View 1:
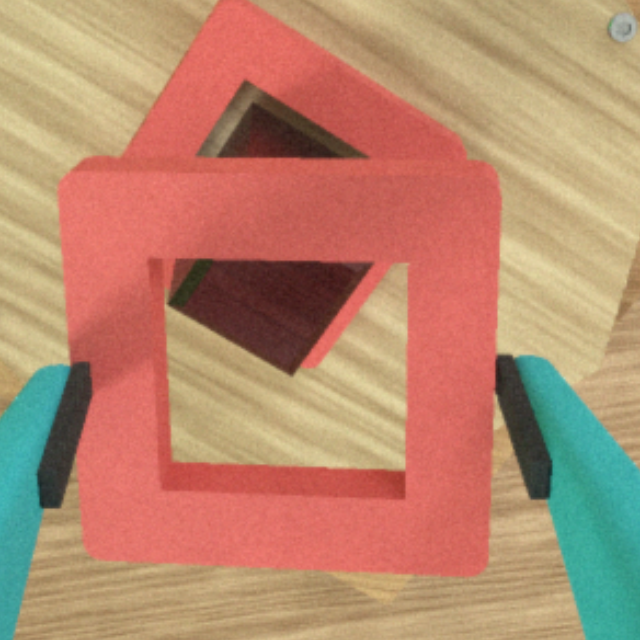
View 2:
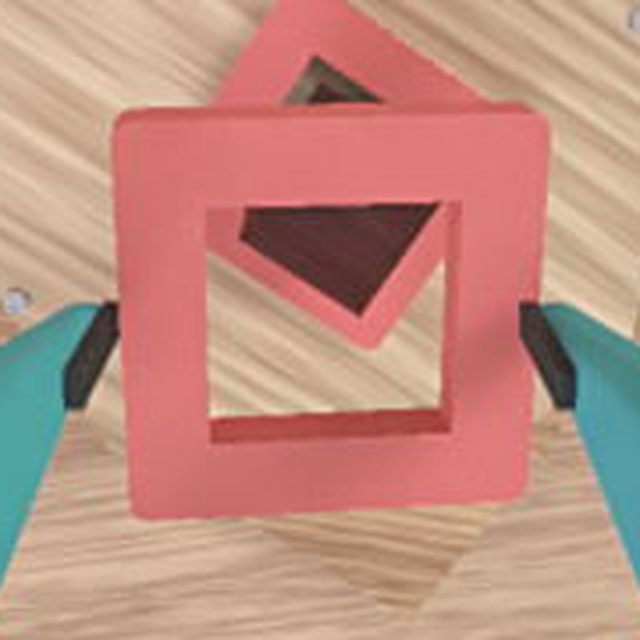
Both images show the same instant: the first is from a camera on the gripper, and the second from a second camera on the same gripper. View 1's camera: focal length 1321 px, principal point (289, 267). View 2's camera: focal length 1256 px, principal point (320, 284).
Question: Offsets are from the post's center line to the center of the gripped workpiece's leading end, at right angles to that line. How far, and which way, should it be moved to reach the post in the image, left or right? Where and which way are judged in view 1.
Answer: 2 mm left
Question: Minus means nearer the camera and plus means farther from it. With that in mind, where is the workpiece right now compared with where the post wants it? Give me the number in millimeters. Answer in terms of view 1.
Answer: -4 mm
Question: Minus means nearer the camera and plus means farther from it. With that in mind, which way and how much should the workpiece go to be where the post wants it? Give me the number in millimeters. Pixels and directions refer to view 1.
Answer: +4 mm
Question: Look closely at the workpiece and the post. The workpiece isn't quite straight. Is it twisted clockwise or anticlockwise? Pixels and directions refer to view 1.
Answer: anticlockwise
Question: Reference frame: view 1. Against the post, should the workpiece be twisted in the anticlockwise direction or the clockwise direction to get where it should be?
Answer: clockwise
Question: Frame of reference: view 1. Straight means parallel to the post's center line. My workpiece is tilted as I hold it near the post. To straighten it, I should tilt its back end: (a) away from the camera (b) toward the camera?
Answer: a
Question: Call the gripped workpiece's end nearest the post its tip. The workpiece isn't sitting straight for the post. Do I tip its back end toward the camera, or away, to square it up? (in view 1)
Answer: Away
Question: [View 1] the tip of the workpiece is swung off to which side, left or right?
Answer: right
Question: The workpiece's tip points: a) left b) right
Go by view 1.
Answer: b
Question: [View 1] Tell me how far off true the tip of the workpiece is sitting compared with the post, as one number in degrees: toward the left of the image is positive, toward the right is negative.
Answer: -7°
